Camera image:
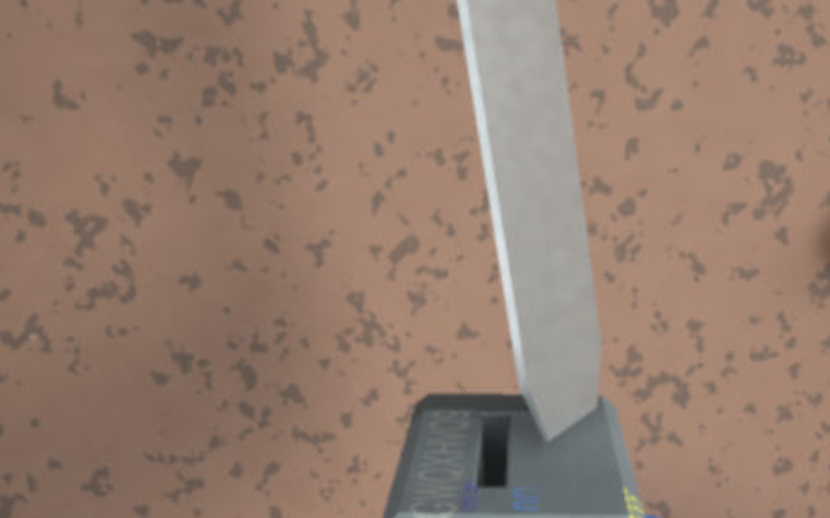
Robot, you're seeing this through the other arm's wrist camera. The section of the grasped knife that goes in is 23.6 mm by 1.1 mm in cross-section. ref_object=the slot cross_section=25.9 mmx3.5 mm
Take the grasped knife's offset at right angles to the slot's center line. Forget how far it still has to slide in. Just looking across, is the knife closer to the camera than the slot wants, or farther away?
farther away

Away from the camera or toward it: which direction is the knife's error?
Away from the camera.

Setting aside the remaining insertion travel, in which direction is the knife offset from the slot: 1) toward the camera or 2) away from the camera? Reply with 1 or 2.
2

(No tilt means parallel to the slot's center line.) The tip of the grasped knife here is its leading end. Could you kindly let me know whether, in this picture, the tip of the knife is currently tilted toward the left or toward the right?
The tip is tilted toward the right.

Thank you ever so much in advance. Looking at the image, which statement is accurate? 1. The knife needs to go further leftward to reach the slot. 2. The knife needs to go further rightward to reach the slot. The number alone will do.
1

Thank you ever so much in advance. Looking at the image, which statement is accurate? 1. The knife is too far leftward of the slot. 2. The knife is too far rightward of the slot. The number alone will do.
2

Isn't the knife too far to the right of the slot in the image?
Yes

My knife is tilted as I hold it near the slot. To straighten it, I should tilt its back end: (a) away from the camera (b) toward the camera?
b

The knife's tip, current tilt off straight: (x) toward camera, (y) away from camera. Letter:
x

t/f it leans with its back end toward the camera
false
